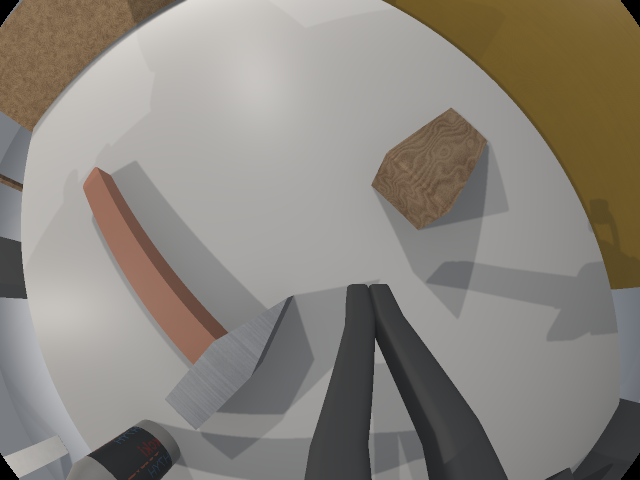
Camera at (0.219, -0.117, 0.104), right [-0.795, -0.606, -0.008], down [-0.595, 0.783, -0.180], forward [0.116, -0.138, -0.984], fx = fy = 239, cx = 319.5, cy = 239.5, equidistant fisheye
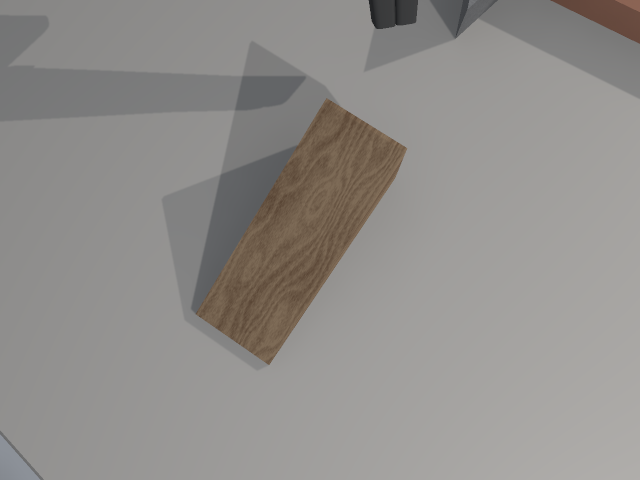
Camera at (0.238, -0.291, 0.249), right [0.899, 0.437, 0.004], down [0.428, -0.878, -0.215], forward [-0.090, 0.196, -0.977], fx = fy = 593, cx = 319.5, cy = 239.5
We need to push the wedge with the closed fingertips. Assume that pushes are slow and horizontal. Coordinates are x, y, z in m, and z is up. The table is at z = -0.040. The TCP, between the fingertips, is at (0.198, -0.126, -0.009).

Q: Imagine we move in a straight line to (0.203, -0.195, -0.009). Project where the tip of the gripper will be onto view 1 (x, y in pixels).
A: (429, 184)

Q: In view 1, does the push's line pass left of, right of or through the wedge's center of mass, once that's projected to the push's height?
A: Through it

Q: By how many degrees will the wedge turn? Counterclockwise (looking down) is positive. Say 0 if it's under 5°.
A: 0

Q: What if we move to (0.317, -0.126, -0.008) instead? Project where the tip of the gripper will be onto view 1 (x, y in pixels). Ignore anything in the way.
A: (197, 163)

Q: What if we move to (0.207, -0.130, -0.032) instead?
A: (352, 278)

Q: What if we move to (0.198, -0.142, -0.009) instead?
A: (387, 266)
